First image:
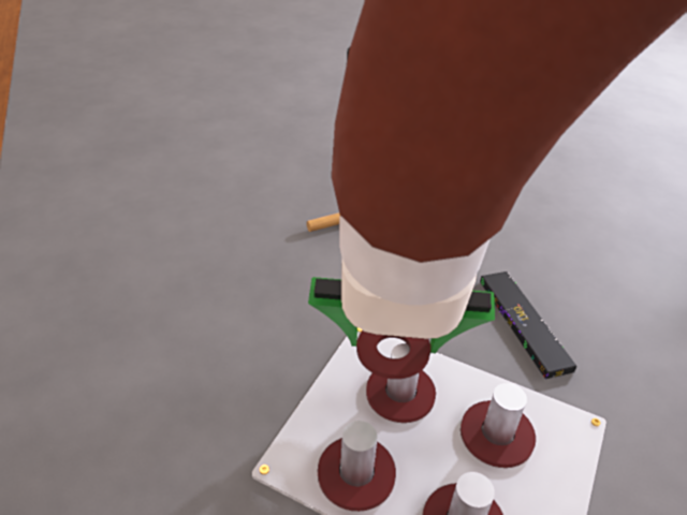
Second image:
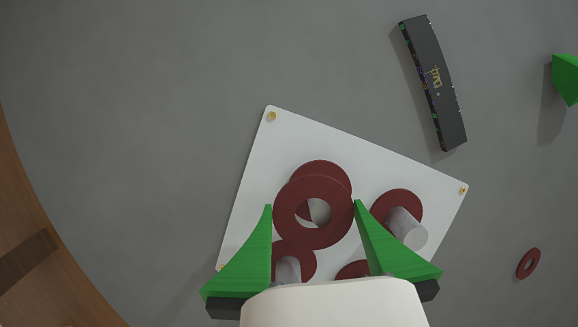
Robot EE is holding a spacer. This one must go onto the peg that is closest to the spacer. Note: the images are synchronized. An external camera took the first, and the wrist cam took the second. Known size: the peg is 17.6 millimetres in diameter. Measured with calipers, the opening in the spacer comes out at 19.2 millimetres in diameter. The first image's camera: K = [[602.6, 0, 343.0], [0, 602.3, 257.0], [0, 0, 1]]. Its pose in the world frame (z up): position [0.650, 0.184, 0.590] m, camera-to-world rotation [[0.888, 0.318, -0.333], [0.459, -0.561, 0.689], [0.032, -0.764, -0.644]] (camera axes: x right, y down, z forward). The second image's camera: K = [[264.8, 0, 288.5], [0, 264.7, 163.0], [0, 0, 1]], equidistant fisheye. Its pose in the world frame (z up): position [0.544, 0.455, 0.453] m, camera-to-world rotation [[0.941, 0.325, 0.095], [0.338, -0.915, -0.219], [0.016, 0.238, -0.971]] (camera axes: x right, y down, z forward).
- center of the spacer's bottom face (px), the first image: (393, 350)
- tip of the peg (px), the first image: (406, 354)
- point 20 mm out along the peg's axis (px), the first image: (410, 330)
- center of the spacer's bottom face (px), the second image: (313, 212)
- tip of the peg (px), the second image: (327, 213)
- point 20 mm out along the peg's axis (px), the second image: (333, 231)
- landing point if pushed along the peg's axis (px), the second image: (312, 211)
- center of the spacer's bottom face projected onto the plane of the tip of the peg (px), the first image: (393, 351)

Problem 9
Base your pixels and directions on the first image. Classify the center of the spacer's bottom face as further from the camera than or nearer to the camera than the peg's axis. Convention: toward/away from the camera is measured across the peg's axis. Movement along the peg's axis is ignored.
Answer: further

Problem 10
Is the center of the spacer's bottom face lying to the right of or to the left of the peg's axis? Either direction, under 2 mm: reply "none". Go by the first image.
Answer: left
